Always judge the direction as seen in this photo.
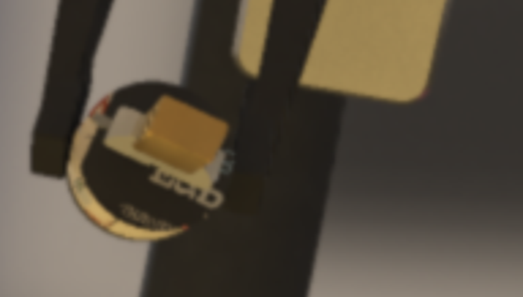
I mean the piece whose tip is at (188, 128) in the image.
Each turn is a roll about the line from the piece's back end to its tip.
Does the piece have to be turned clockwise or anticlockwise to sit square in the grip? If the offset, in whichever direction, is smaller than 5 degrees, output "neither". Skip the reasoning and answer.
Anticlockwise
